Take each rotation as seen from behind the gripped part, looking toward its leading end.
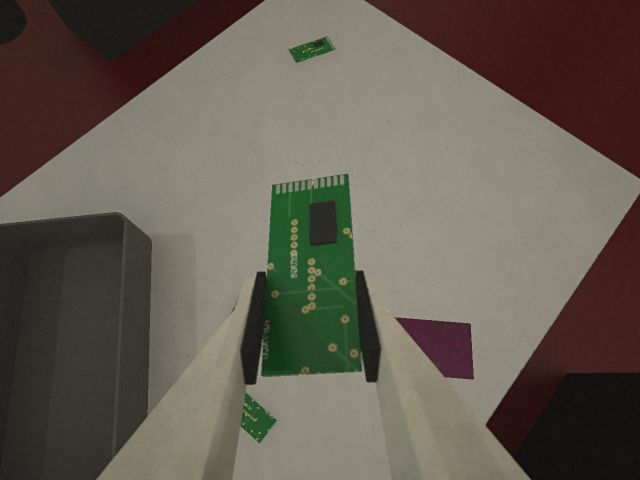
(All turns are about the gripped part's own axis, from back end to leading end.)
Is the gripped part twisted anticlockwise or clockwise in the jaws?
anticlockwise

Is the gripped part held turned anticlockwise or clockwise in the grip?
anticlockwise
